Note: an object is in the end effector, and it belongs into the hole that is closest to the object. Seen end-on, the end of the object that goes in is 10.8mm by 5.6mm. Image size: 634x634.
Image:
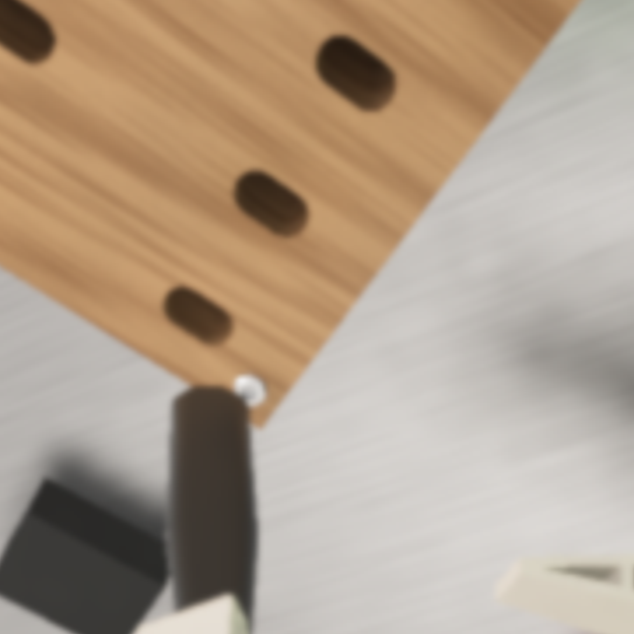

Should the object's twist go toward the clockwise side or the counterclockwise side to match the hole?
clockwise
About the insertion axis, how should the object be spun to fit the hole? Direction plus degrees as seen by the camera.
CW 30°
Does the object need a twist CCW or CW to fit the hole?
It needs a 30° twist CW.
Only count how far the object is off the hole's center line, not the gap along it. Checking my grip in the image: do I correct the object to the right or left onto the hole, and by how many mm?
Left, 5.0 mm
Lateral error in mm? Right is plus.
5.0 mm
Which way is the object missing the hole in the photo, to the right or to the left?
It's missing it to the right.
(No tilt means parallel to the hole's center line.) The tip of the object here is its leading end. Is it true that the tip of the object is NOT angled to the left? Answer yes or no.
no
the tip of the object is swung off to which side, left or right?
left
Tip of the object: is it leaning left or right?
Left.
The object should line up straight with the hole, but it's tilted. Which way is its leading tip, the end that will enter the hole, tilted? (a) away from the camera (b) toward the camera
a
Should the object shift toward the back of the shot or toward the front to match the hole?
Toward the back
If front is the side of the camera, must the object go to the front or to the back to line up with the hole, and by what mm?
To the back, 3.1 mm.
